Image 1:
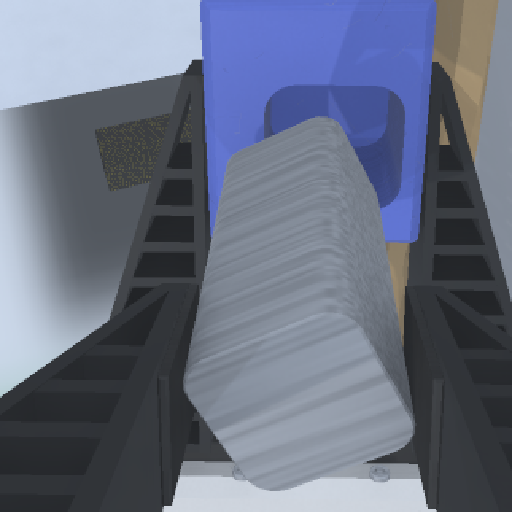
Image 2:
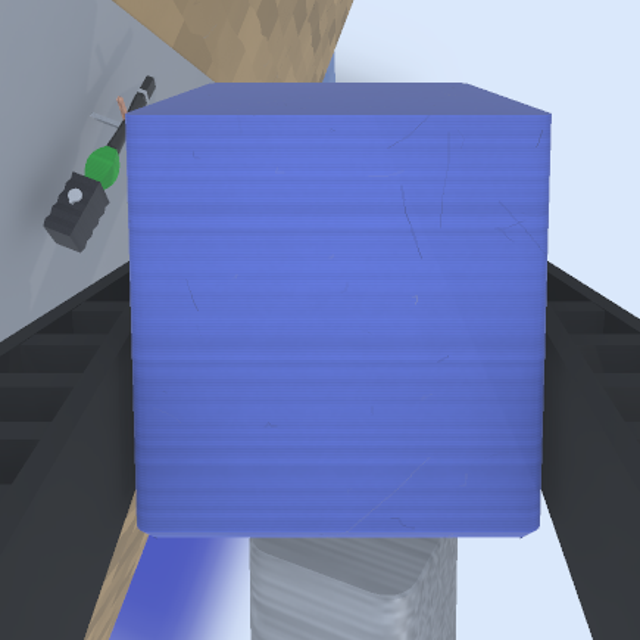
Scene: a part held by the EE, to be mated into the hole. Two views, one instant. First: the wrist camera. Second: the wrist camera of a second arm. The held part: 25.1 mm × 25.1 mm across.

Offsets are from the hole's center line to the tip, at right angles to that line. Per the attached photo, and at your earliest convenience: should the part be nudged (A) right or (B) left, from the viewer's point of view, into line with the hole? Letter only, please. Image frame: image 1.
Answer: A

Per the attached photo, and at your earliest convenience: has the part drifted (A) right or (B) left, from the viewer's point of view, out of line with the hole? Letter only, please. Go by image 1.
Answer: B

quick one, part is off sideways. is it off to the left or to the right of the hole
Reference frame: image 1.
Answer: to the left

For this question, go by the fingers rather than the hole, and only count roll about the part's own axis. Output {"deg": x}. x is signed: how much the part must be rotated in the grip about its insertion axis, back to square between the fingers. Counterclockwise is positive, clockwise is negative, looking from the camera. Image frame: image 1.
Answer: {"deg": -26.9}

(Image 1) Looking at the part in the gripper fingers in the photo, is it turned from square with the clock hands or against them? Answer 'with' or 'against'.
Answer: against

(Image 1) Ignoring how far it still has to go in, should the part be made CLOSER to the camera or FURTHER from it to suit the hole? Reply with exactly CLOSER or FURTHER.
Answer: CLOSER

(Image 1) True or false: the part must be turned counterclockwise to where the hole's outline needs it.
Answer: False
